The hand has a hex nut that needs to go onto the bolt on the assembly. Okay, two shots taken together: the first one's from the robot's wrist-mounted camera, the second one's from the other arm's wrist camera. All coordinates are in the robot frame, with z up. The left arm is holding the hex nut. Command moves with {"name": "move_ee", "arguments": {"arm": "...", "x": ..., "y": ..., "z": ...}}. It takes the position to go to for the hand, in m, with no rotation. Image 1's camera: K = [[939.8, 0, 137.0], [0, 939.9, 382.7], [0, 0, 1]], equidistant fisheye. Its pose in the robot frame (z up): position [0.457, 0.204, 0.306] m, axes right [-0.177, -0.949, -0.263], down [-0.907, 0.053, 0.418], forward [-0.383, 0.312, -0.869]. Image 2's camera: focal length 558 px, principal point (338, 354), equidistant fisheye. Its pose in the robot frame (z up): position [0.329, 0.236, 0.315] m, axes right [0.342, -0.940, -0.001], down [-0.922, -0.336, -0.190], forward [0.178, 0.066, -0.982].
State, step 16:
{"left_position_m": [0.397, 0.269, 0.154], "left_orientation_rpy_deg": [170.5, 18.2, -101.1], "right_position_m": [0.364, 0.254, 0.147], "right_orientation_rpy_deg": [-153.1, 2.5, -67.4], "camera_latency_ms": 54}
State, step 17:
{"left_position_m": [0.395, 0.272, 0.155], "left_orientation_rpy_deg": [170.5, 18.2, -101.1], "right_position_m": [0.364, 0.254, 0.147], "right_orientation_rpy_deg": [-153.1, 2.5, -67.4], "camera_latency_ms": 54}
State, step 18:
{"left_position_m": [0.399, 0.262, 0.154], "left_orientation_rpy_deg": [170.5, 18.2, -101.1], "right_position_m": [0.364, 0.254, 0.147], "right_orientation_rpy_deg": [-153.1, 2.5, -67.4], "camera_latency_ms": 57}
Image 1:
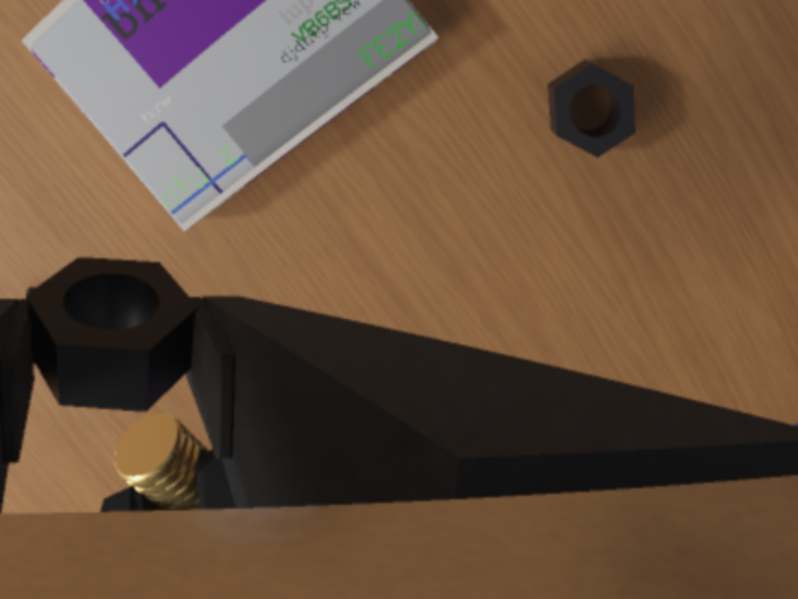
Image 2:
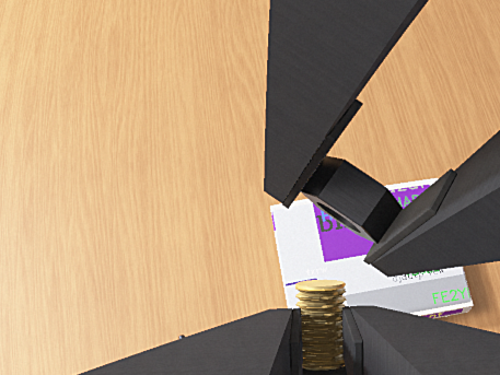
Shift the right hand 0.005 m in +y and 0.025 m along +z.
{"name": "move_ee", "arguments": {"arm": "right", "x": 0.364, "y": 0.259, "z": 0.172}}
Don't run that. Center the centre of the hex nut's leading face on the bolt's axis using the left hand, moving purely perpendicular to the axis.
{"name": "move_ee", "arguments": {"arm": "left", "x": 0.395, "y": 0.267, "z": 0.157}}
